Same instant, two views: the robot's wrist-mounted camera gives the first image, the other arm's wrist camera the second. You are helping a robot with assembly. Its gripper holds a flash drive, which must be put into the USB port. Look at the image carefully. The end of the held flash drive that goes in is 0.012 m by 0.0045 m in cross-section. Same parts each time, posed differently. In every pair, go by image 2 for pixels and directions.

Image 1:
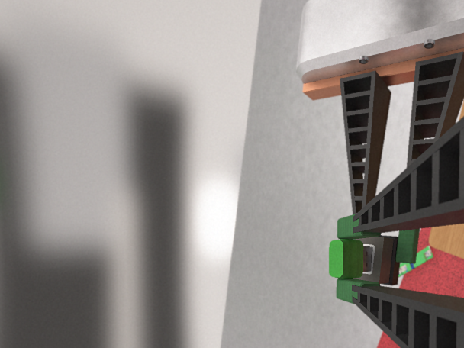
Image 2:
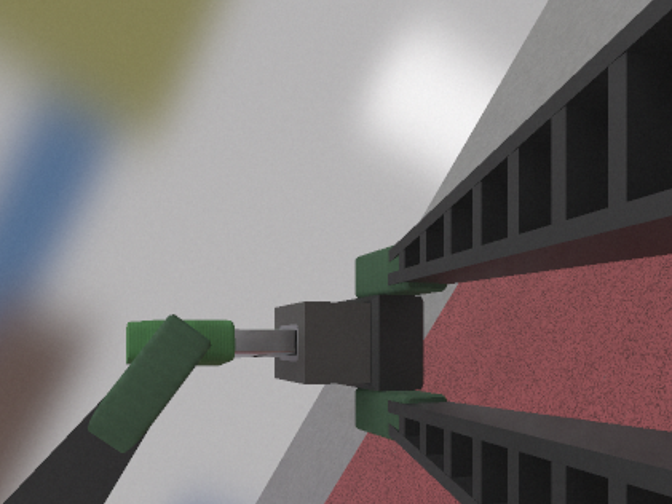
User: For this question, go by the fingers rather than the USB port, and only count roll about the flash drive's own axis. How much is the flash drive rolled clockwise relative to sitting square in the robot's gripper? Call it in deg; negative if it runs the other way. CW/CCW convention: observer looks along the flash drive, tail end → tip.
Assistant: 0
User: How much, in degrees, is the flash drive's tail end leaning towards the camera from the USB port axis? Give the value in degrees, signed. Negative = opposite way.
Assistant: 0
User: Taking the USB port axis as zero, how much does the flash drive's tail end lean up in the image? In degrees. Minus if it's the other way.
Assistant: 0
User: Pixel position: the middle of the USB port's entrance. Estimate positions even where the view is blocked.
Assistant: (288, 342)

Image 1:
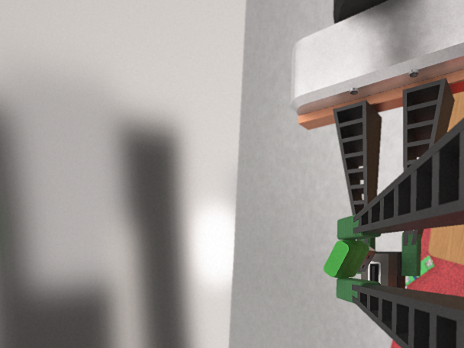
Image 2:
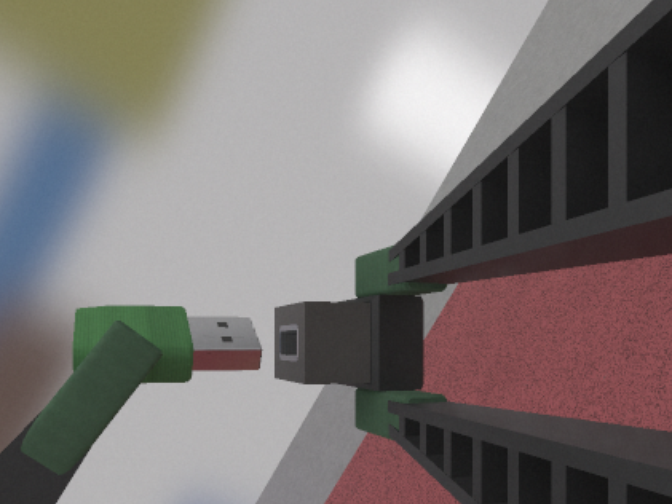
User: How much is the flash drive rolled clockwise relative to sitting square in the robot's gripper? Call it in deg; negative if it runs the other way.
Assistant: 30
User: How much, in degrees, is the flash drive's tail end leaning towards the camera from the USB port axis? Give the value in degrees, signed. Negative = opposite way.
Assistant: 0
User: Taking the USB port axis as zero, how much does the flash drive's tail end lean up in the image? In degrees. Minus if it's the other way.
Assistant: 0
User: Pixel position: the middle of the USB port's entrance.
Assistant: (288, 342)

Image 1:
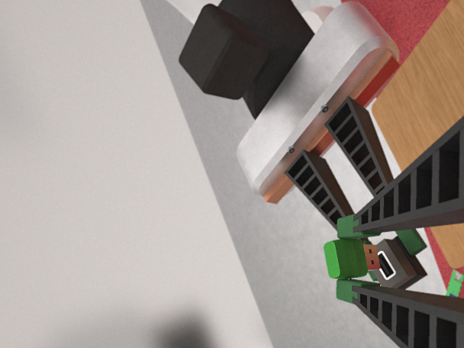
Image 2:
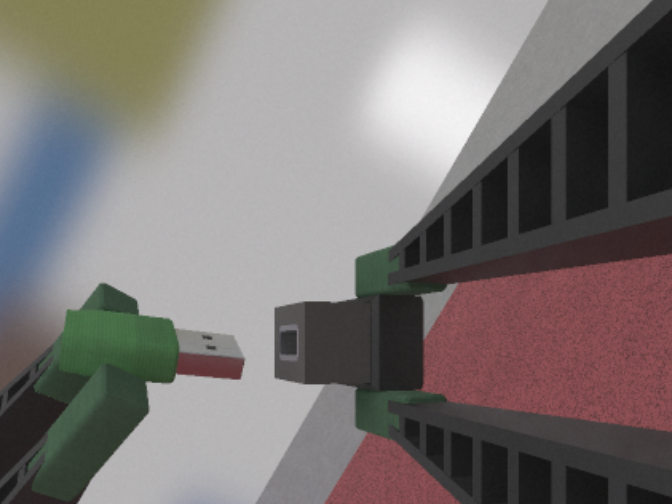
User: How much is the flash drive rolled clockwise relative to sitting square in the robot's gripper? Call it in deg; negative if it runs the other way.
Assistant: -13
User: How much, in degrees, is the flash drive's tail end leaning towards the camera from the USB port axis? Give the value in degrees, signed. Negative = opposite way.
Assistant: 3
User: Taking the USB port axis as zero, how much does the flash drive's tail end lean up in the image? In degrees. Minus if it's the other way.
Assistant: 6
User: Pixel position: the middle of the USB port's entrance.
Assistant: (288, 342)

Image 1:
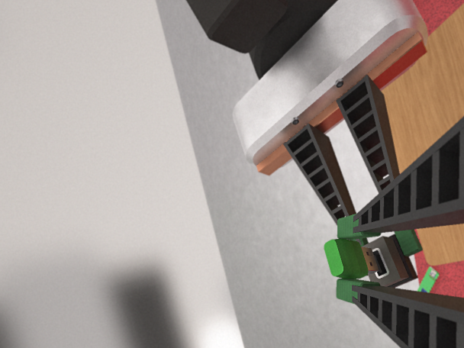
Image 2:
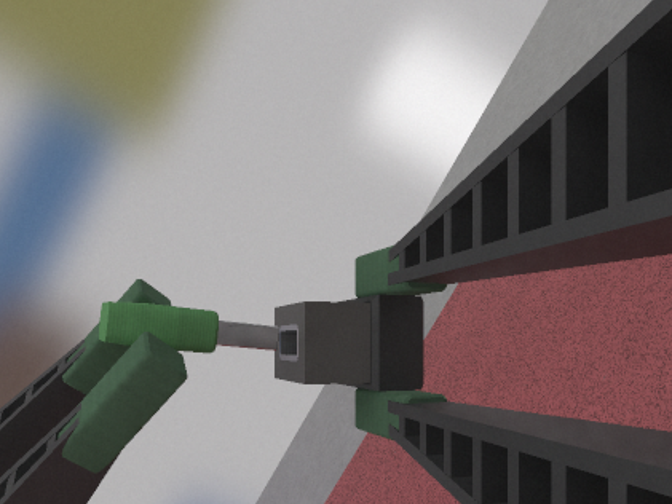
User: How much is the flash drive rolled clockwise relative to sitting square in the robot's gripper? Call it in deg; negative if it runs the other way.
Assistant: -23
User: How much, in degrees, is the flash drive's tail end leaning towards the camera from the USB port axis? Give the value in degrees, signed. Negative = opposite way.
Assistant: 5
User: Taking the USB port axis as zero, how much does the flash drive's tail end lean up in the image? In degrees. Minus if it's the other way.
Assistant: 5
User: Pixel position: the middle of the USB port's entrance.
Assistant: (288, 342)

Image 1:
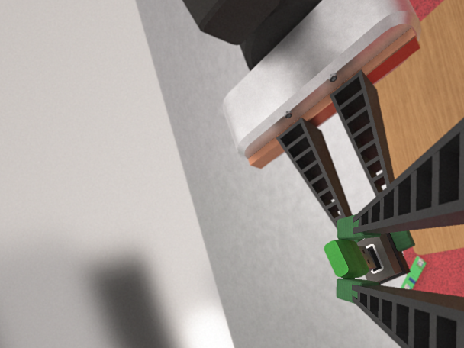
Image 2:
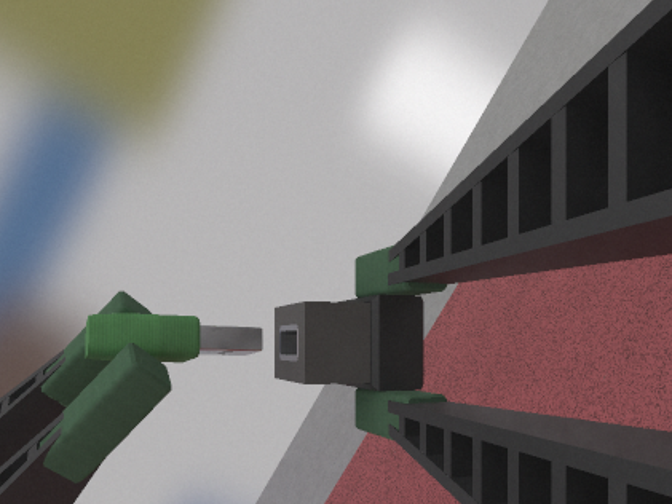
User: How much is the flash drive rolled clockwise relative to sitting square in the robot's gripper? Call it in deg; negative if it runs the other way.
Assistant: -29
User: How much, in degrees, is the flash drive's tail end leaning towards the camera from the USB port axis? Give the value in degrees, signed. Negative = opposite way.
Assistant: 3
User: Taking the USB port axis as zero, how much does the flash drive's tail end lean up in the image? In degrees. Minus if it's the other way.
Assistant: 1
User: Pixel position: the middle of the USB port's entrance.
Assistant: (288, 342)

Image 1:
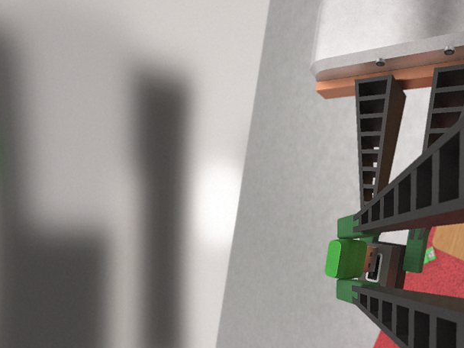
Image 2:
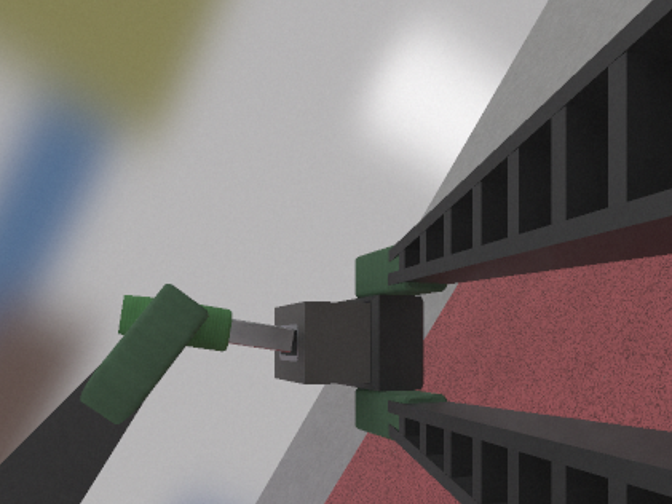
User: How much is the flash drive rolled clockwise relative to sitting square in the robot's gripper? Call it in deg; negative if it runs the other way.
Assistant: 11
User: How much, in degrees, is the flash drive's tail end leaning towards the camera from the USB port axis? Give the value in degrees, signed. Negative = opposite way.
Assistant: -2
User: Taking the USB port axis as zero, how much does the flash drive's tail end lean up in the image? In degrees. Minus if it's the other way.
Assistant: 9
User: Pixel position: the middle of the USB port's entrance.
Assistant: (288, 342)
